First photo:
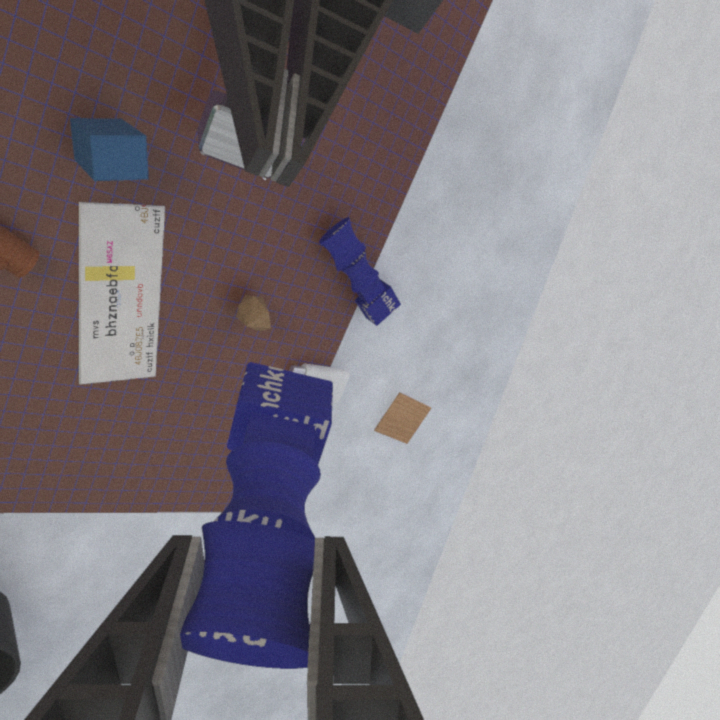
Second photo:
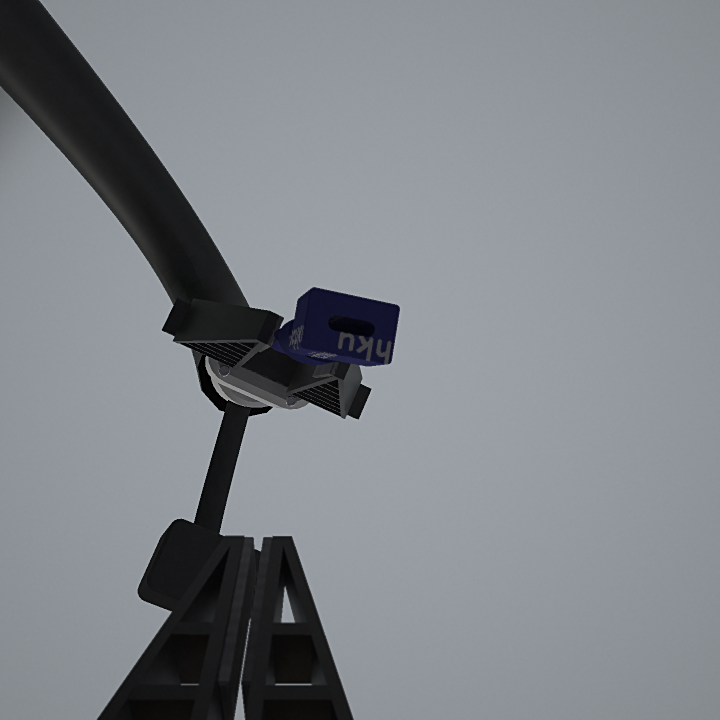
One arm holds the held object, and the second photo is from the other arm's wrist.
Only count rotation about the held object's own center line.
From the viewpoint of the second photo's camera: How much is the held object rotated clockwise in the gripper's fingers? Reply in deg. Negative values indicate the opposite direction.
-15
